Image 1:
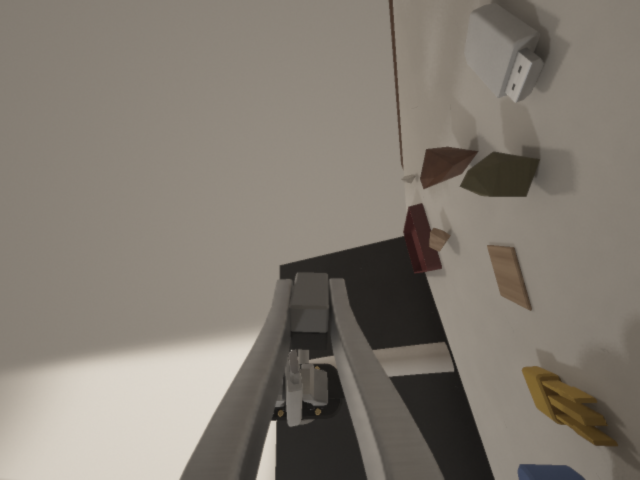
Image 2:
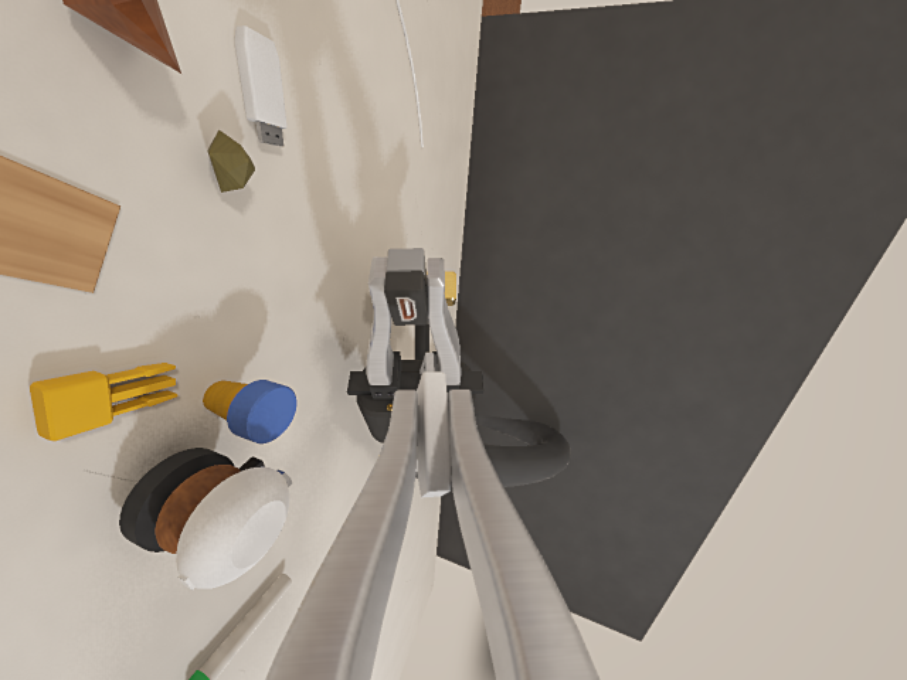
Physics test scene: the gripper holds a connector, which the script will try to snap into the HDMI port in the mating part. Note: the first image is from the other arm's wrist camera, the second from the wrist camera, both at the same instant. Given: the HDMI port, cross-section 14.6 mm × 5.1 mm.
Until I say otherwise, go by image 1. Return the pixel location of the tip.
[293, 361]
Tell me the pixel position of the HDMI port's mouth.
[310, 327]
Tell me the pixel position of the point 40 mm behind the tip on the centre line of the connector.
[292, 405]
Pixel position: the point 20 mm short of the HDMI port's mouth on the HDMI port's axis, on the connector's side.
[310, 356]
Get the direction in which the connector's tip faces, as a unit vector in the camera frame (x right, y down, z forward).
[0.06, -0.91, -0.42]
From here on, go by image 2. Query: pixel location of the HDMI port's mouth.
[407, 309]
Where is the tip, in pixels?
[428, 361]
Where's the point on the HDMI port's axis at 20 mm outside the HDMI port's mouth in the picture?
[405, 350]
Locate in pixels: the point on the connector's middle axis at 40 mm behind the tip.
[434, 474]
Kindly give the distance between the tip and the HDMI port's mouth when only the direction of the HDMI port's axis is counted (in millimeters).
25.6 mm
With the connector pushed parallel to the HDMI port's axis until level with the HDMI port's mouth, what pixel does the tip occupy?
[429, 307]
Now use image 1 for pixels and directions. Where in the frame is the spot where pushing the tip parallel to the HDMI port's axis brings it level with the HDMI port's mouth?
[291, 325]
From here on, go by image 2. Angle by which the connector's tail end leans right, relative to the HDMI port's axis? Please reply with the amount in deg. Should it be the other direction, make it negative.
+3
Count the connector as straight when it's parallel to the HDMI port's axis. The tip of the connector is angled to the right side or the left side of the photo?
It is angled to the left side.
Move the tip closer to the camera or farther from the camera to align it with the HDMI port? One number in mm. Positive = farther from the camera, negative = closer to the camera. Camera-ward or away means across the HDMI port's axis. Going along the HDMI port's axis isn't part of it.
+2.3
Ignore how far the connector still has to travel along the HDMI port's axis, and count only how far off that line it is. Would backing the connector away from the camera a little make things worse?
No
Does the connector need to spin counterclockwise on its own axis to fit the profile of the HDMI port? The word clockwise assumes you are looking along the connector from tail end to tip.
yes
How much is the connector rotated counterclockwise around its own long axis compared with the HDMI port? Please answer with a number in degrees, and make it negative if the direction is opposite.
-13
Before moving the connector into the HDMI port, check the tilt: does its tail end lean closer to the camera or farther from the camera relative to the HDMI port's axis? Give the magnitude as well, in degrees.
0°
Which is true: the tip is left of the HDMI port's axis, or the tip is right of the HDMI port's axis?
right
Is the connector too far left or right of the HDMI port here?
right
